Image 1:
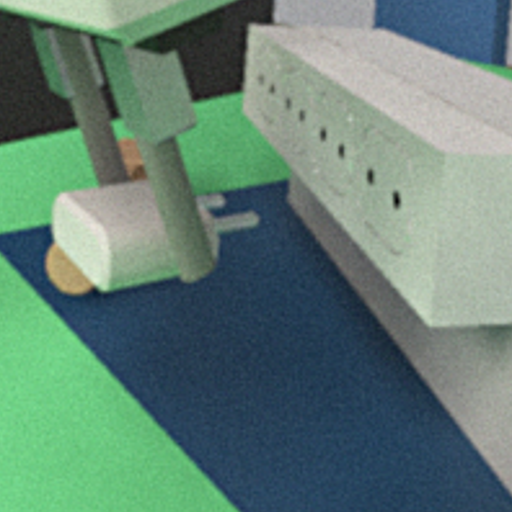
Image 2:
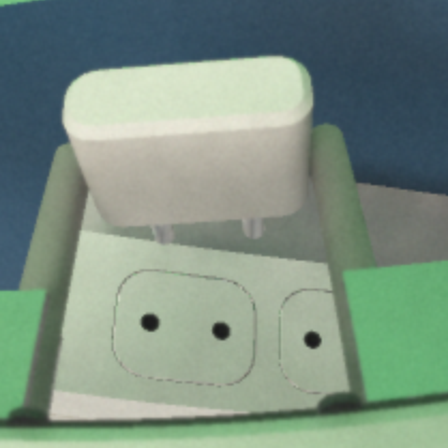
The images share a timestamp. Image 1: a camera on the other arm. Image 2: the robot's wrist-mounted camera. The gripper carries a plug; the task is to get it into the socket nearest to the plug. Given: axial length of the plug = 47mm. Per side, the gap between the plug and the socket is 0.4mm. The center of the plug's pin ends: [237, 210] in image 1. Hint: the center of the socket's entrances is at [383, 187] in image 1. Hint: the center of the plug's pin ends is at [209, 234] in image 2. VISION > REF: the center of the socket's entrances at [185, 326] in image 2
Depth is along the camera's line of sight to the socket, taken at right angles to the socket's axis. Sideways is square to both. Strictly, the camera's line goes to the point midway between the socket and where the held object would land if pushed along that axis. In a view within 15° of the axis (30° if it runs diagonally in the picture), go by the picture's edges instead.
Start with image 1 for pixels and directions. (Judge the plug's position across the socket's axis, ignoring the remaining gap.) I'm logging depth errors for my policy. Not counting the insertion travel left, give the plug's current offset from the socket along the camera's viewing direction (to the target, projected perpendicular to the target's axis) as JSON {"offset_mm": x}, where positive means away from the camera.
{"offset_mm": -1.2}
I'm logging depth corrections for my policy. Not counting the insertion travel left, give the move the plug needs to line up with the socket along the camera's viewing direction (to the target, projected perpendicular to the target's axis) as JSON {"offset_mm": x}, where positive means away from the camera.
{"offset_mm": 1.2}
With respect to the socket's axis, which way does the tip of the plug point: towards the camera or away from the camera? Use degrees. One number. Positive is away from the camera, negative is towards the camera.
15
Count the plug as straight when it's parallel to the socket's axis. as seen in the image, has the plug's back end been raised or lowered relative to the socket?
it's been lowered.
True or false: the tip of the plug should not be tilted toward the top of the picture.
True
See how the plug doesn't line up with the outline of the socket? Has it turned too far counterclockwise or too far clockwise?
counterclockwise
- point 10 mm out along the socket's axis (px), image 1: [351, 187]
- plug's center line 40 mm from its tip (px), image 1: [102, 234]
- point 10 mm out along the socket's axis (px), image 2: [192, 314]
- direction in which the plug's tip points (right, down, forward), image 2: [0.06, 0.61, 0.79]
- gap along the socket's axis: 45.0 mm
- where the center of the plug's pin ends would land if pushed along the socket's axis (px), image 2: [174, 306]
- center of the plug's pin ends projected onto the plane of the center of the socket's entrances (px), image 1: [386, 209]
